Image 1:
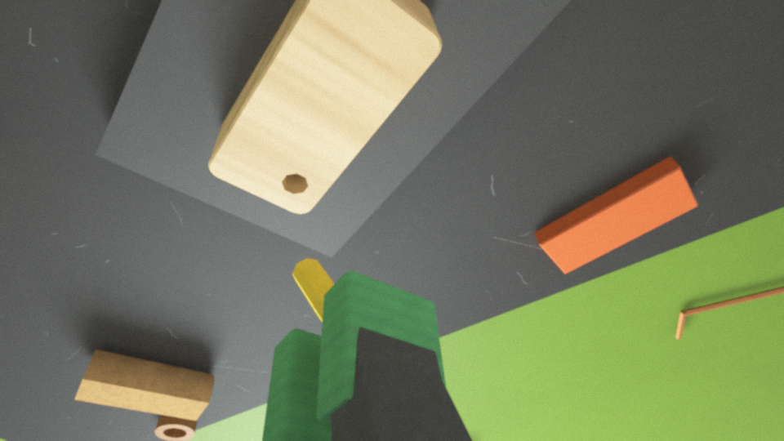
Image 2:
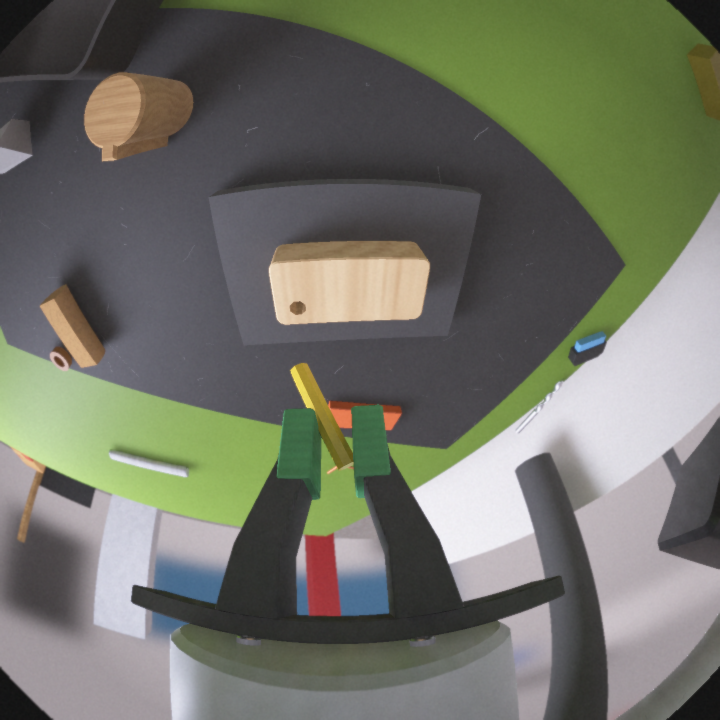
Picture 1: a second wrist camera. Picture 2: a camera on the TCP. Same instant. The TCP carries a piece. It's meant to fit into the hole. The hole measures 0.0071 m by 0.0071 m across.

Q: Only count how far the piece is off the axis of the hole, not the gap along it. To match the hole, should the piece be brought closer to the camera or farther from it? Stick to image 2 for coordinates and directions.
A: Closer

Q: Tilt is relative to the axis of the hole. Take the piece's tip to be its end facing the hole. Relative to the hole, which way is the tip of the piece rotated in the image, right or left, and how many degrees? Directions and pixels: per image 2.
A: Left, 24.8 degrees

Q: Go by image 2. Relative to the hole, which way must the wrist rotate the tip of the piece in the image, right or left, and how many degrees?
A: Right, 24.8 degrees

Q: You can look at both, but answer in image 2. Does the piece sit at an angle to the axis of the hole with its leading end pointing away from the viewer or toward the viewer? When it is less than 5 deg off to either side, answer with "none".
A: Toward
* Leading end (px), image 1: [306, 270]
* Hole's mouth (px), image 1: [295, 184]
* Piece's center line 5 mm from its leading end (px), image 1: [314, 282]
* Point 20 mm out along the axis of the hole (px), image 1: [289, 232]
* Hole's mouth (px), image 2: [297, 308]
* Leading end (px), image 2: [299, 368]
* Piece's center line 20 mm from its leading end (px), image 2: [322, 415]
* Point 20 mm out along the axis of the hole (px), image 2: [294, 337]
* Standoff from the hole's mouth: 32 mm
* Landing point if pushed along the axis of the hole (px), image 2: [302, 316]
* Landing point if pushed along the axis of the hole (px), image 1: [311, 186]

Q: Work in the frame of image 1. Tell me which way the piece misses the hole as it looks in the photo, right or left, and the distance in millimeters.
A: Right, 5 millimeters
